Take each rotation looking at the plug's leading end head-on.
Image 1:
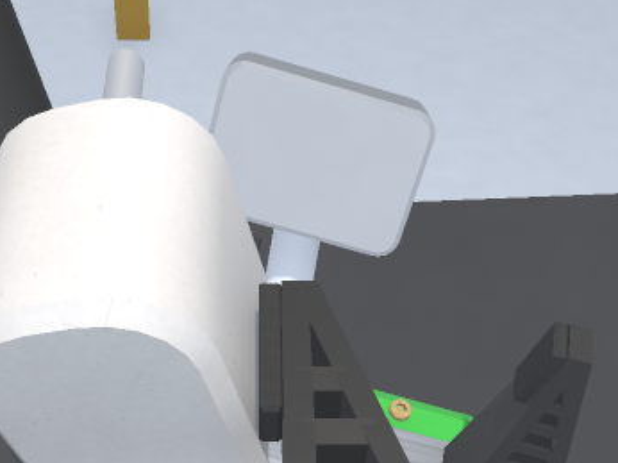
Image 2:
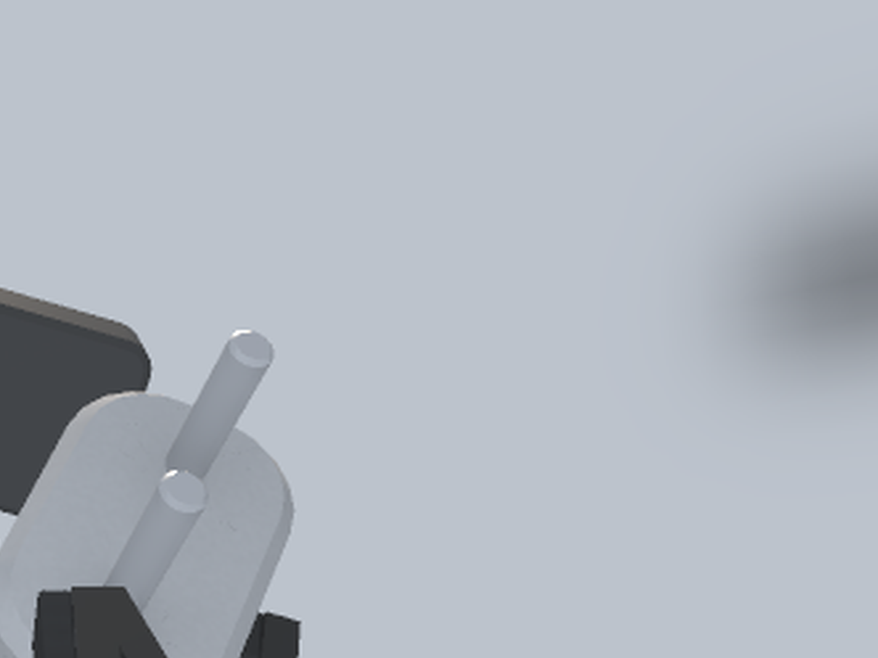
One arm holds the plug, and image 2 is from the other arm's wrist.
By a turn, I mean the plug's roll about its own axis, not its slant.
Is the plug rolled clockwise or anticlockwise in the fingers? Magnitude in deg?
Clockwise, 13°
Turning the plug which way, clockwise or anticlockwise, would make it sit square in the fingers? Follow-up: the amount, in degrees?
Anticlockwise, 13°
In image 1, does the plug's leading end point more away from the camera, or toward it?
Away
